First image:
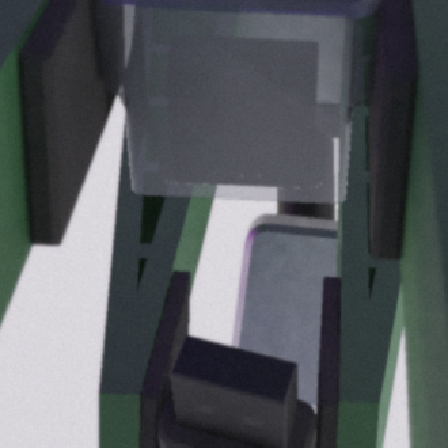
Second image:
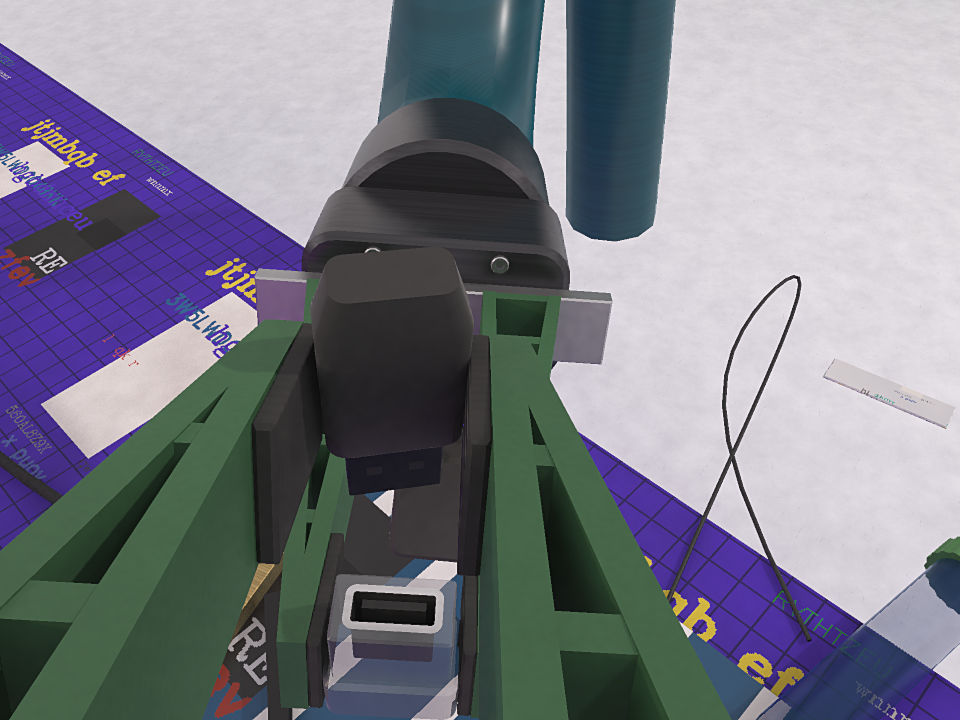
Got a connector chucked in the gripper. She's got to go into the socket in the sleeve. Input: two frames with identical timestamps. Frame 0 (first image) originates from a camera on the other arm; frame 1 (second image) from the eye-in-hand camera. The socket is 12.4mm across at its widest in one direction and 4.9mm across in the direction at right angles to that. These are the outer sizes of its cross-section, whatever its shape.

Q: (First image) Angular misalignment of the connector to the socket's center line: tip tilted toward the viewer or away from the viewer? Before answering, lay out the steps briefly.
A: Tip at [234, 367]
10 mm back along its center line: [237, 412]
If it were straight, that would be at [235, 421]
The difference has a component of 8.7 px away from the viewer
At about 8.92 px/mm, that's 8.7 / 8.92 = 1.0 mm
Its rear end leans asin(1.0 / 10) = 6° that way, so its tip points toward the viewer
So: Toward

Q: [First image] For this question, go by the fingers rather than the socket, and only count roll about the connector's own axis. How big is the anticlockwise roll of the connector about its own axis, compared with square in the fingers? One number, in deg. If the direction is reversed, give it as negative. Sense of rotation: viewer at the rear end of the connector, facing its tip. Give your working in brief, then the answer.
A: Across its tip, its midline runs from [176, 352] to [292, 383]
Square in the fingers, that would run from [173, 366] to [295, 369]
So it's rolled about 13° anticlockwise
So: 13

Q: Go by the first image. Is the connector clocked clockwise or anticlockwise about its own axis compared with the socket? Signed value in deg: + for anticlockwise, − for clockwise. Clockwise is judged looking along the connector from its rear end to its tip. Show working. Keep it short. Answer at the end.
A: Across its tip, its midline runs from [176, 352] to [292, 383]
Matched to the socket, that would run from [173, 366] to [295, 369]
So it's rolled about 13° anticlockwise
So: 13

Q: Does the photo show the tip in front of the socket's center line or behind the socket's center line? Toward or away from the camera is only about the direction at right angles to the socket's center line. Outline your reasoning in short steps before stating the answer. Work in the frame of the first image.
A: Tip at [234, 367], socket at [244, 154]
Gap along the axis ≈ 24.6 mm
Pushed straight in, it lands at [231, 207]
Its miss has a component of 53.0 px toward the viewer
Scale that way ≈ 8.86 px/mm
Offset = 53.0 / 8.86 = 6.0 mm
So: In front

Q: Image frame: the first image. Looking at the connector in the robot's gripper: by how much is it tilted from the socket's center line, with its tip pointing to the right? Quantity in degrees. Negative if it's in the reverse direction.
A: -1
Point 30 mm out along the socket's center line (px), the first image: [245, 344]
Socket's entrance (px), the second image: [393, 608]
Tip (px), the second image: [393, 475]
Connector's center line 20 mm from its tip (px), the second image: [392, 386]
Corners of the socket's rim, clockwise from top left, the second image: [353, 591], [436, 595], [434, 626], [349, 621]
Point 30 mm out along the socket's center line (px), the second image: [392, 490]
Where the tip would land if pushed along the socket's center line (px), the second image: [394, 571]
